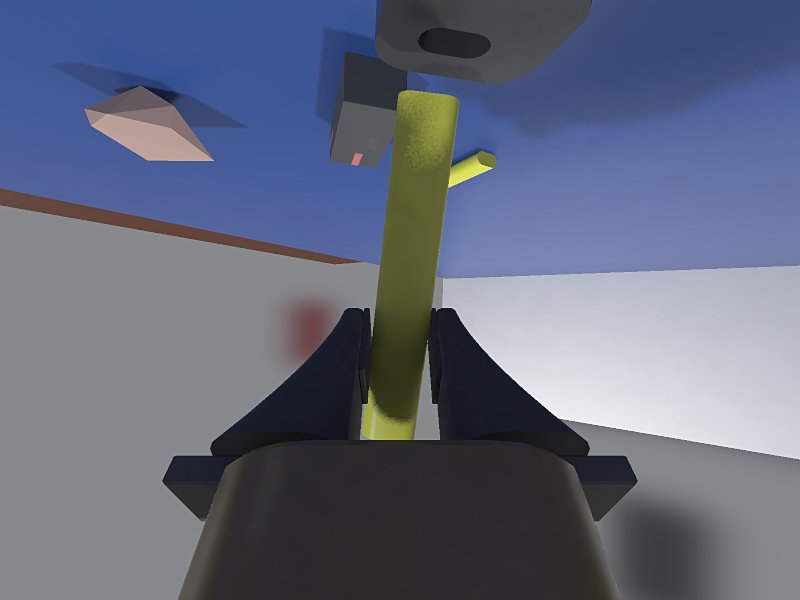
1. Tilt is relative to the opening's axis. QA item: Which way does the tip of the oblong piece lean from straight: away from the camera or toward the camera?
The tip leans 4° toward the camera.

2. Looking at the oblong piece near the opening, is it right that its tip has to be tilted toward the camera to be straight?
No

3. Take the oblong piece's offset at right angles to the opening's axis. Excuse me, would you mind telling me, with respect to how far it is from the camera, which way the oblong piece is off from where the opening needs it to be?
Too far from the camera

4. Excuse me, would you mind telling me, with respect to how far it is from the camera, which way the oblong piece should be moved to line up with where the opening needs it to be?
Nearer the camera

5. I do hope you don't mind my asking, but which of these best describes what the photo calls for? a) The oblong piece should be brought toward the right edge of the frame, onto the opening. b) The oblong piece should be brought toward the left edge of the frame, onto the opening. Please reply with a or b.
a

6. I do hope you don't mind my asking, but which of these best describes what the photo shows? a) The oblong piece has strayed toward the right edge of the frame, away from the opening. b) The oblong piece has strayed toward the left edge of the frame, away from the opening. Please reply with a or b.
b

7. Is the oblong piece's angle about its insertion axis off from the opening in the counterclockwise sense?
Yes.

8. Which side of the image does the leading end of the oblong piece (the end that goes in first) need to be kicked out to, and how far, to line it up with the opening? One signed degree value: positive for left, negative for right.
4°

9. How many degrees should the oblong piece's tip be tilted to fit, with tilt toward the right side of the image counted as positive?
-4°

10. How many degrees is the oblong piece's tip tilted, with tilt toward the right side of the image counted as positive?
4°
